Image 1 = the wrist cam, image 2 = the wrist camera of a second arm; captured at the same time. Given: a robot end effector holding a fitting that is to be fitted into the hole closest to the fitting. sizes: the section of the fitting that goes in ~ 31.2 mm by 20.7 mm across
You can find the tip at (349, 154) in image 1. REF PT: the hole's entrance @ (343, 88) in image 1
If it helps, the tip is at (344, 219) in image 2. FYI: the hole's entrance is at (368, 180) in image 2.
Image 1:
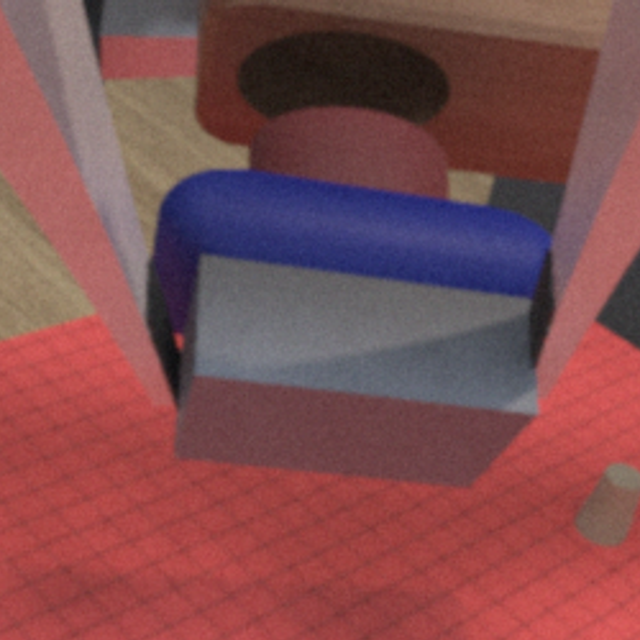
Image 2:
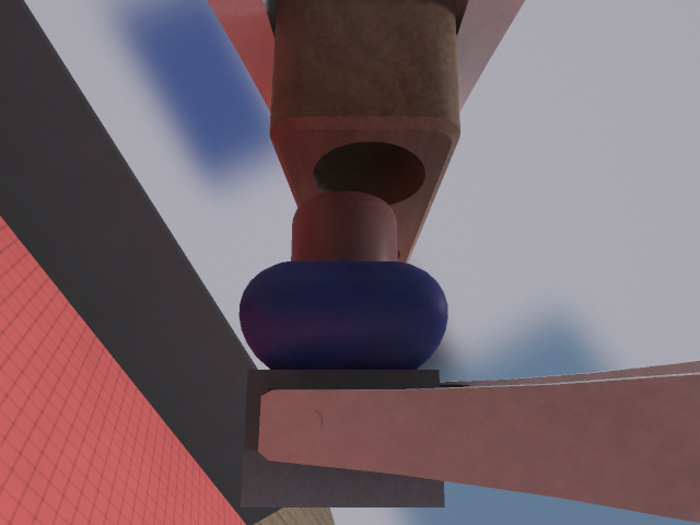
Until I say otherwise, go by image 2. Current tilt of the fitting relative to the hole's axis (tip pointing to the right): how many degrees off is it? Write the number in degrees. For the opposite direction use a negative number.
-1

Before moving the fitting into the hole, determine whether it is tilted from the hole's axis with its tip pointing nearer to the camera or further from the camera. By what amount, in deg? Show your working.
If it were straight, the fitting would be seen about 72° from end-on
It's seen about 71° from end-on
Its back end leans 72 - 71 = 1° nearer to the camera, so its tip points further from the camera
Final answer: Further, 1°

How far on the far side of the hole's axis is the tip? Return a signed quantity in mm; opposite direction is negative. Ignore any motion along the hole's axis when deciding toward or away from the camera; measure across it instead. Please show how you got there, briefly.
Image 2: tip at (344, 219), hole at (368, 180)
Image 1: tip at (349, 154), hole at (343, 88)
Let g be the gap along the axis, d the offset away from image 2's camera, and s the offset to the right in image 2
s ≈ -4.8 mm
In image 2 it looks 7.8 mm out along the axis: 0.92 g + 0.39 d + 0.01 s = 7.8
In image 1 it looks 0.7 mm across the axis (right is positive): 0.97 d + 0.23 s = 0.7
Solving: g = 7.7 mm, d = 1.9 mm
Final answer: 1.9

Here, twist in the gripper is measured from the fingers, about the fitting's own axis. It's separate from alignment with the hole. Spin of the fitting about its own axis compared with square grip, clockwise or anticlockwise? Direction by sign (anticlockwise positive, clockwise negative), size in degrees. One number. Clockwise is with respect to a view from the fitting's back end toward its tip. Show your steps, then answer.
Across its tip, its midline runs from (296, 219) to (393, 219)
Square in the fingers, that would run from (299, 223) to (392, 215)
So it's rolled about 15° clockwise
Final answer: -15
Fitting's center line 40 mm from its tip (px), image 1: (346, 389)
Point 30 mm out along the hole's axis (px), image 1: (344, 263)
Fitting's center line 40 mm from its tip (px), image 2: (343, 428)
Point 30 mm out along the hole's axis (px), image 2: (368, 330)
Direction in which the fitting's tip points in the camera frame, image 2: [0.00, -0.97, 0.24]
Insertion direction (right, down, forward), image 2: [0.01, -0.97, 0.23]
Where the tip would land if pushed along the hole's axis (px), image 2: (345, 183)
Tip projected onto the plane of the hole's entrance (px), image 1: (348, 111)

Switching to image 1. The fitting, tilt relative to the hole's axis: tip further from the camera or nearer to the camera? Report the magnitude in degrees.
Further, 1°
